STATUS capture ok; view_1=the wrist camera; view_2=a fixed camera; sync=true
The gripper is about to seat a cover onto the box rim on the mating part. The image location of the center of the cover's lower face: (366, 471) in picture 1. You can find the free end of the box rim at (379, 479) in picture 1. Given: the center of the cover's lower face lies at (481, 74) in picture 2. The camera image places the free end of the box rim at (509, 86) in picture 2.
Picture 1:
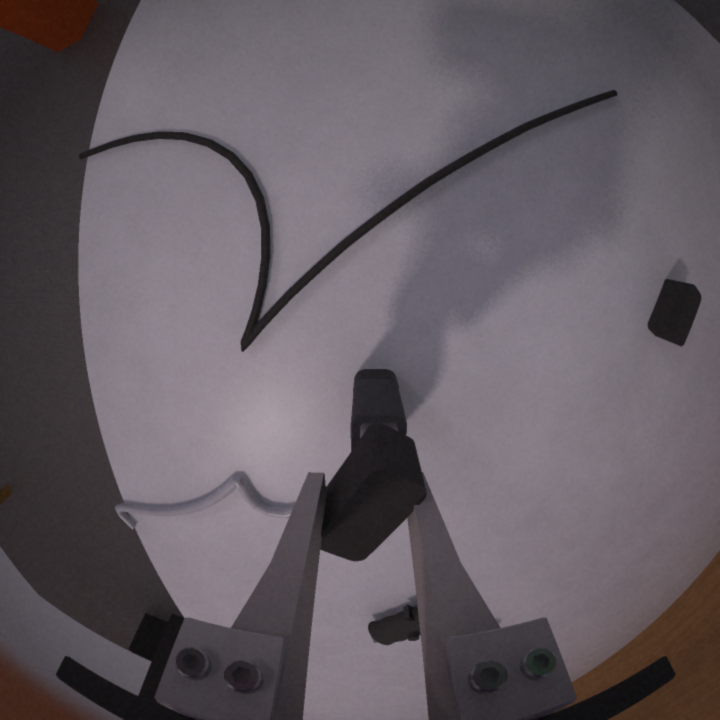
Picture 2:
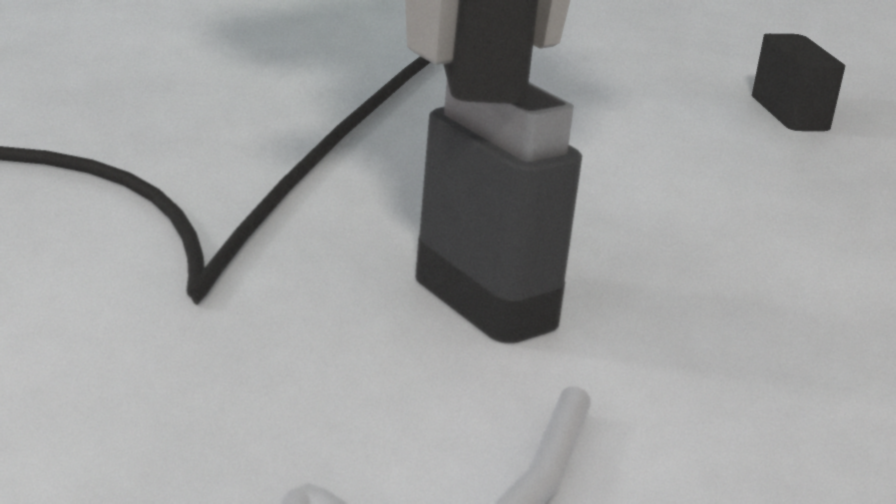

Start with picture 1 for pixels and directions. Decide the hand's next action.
Twist the cover 30.5 degrees counterclockwise, as seen from its back end. Move the cover 4 mm right and 5 mm away from the camera. Then push it straight on.
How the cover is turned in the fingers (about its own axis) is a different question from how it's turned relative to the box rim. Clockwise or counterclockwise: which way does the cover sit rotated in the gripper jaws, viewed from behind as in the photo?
Clockwise
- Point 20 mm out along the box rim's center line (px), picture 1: (381, 525)
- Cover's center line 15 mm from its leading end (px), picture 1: (367, 504)
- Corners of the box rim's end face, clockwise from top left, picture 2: (444, 67), (488, 60), (577, 106), (531, 115)
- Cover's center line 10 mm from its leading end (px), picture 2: (485, 29)
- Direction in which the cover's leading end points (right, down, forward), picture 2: [-0.08, 0.89, 0.46]
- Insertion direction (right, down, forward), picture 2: [-0.08, 0.89, 0.46]
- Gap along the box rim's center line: 2 mm
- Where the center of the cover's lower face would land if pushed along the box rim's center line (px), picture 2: (480, 82)
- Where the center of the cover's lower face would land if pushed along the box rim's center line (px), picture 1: (366, 467)
